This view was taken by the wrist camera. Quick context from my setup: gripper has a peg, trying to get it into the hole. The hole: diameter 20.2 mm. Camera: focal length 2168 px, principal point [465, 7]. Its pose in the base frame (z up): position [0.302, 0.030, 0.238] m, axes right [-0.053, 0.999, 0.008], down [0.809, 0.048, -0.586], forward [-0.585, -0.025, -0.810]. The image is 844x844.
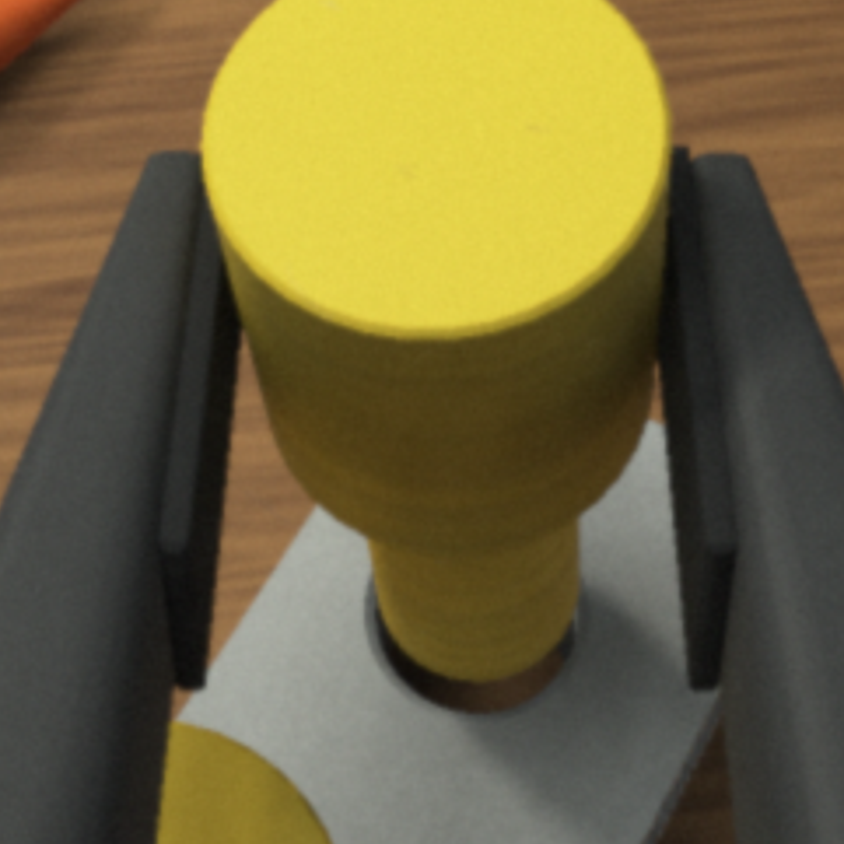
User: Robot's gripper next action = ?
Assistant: Swing the peg's rear end 2.7 deg right, pivoting on its leading end. Then guide it straight in.
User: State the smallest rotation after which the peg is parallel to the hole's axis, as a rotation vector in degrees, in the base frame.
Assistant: [-3, 0, 0]
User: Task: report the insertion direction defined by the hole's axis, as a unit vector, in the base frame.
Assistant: [0.00, 0.00, -1.00]
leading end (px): [478, 580]
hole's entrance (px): [476, 608]
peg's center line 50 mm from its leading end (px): [455, 339]
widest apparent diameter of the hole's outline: 204 px
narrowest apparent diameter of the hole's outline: 197 px
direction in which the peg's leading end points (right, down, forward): [0.04, 0.59, 0.81]
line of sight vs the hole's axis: 20.4 deg
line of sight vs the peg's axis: 21.2 deg
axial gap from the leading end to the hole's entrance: 7.5 mm
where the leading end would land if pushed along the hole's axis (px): [477, 608]
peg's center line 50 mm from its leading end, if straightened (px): [486, 340]
